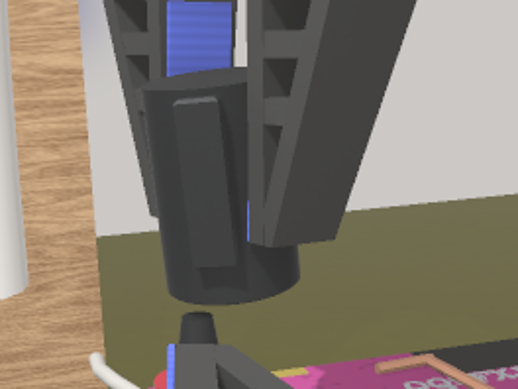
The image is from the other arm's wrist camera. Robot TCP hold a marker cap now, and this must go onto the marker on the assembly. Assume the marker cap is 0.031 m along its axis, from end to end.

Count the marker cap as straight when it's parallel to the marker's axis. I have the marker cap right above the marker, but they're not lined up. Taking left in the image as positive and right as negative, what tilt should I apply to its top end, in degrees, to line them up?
-4°

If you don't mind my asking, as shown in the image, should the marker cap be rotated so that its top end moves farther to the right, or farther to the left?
Its top end should move 4° farther to the right.

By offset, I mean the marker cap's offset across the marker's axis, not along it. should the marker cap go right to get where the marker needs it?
no

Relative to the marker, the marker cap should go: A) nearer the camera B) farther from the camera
A

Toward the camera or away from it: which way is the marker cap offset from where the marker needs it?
Away

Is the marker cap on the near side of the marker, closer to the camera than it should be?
No

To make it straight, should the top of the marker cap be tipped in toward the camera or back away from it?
It should be tipped 3 degrees back away from the camera.
